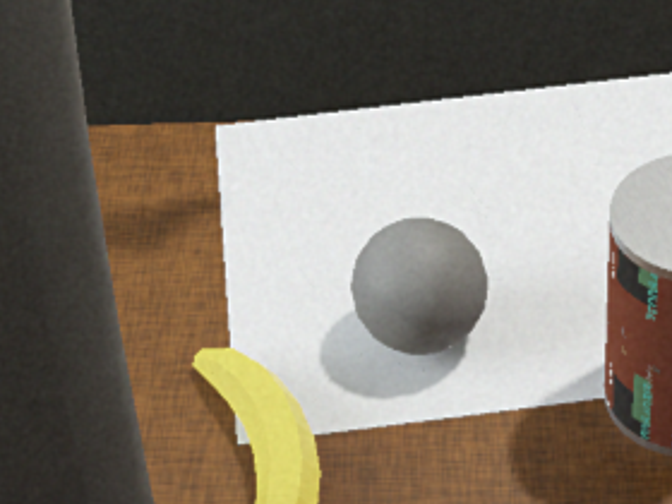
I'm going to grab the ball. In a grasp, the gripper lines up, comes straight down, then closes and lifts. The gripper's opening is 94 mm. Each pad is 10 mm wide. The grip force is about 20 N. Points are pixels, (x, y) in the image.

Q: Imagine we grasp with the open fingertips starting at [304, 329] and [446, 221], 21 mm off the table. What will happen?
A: It slips out as the fingers close.
